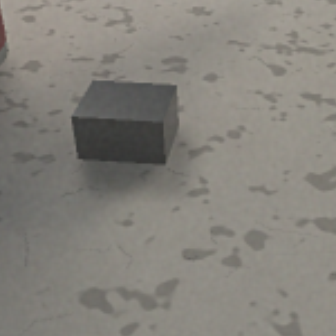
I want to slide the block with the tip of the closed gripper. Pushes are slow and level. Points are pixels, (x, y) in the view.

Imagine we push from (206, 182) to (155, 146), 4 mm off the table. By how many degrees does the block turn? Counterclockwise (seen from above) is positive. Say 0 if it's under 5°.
0
